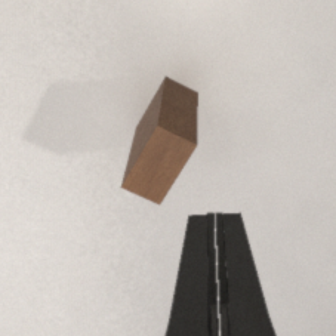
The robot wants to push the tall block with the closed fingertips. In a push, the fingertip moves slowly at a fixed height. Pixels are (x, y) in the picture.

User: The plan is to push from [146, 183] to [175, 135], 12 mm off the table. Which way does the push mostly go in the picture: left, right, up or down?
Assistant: up

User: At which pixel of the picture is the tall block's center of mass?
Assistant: [163, 135]

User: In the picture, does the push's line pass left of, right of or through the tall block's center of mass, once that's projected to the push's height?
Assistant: Right of it

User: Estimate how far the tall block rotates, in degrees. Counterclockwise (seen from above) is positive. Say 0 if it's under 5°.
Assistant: 34
